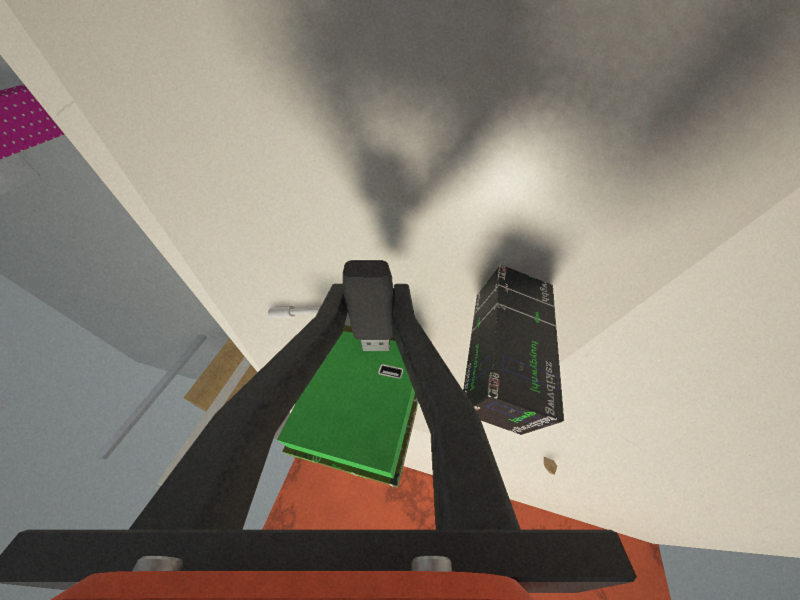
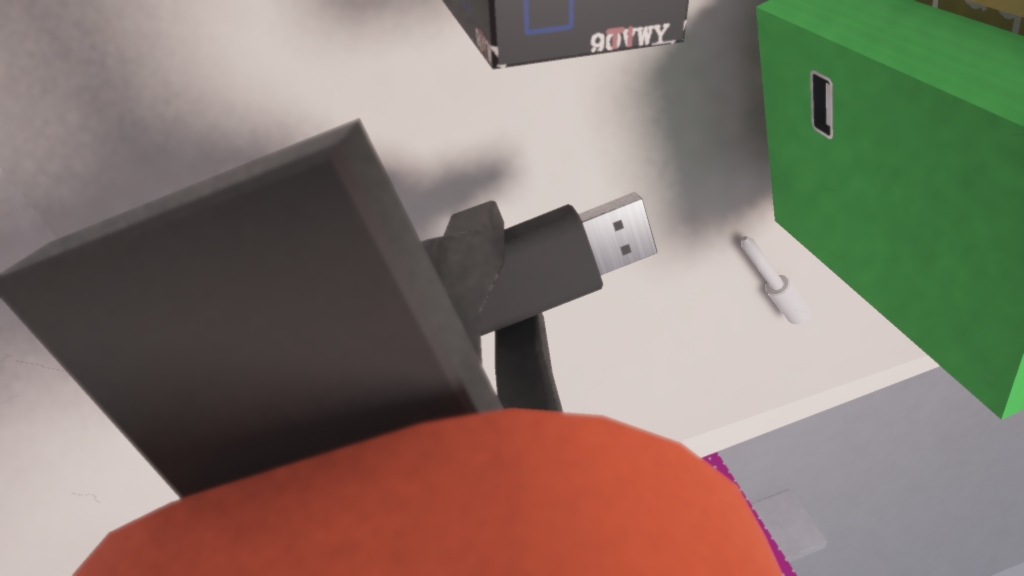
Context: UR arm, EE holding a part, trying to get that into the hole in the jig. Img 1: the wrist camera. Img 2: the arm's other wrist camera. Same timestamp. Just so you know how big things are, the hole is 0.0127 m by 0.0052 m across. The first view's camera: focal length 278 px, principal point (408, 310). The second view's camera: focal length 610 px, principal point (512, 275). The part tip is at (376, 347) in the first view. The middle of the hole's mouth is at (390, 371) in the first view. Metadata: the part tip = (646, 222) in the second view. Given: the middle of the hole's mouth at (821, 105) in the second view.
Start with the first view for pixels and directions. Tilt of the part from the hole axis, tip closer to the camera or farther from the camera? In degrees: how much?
closer, 1.7°

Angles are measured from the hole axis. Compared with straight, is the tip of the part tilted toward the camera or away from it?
The tip is tilted 1.7° toward the camera.

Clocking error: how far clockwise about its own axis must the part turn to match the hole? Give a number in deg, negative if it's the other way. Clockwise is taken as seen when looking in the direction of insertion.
14.7

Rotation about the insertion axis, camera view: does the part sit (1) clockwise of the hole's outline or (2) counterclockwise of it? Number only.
2

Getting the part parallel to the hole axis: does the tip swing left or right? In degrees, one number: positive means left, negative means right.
-4.1

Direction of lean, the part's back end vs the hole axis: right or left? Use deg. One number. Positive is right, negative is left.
4.1

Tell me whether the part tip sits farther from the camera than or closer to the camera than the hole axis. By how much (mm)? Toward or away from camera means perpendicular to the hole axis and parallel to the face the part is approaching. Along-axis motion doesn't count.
closer, 8.8 mm

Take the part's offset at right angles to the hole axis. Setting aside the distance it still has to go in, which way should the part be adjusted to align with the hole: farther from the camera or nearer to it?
Farther
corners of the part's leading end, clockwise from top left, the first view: (363, 342), (390, 342), (389, 351), (362, 351)
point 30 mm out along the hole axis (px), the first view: (384, 344)
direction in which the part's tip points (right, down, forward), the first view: [-0.01, 0.66, 0.75]
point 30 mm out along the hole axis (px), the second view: (687, 170)
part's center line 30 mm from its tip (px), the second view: (500, 280)
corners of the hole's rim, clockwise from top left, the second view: (812, 72), (830, 81), (830, 136), (814, 126)
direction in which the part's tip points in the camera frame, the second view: [0.93, -0.37, -0.04]
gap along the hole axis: 43.5 mm
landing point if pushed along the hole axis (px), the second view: (855, 121)
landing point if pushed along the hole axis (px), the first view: (387, 386)

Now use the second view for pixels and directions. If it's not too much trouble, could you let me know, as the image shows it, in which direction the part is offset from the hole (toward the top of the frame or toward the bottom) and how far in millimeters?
Toward the bottom of the frame, 5.7 mm
